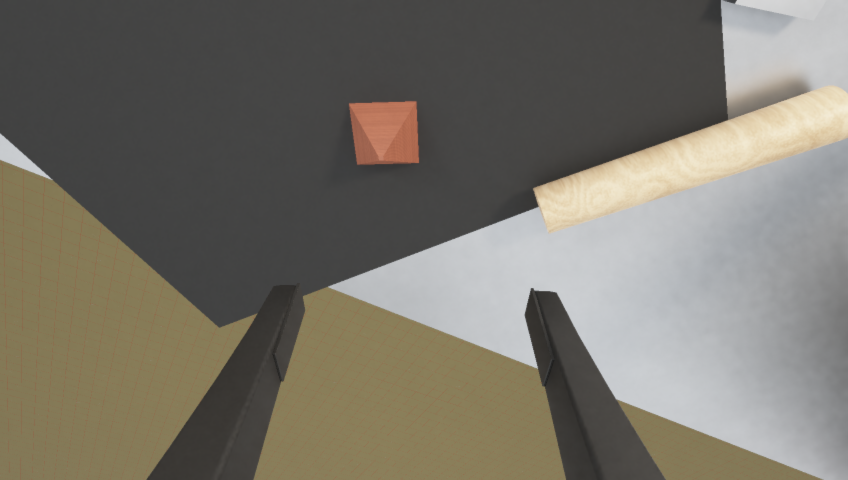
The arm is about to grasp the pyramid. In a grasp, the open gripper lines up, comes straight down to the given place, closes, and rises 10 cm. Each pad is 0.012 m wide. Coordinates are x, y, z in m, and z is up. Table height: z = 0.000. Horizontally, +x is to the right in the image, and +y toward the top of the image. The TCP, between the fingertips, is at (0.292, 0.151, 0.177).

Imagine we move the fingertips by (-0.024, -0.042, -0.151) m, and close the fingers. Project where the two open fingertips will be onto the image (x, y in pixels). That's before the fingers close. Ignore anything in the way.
(329, 180) and (436, 183)

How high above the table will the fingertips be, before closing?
0.026 m

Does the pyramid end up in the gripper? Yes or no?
No
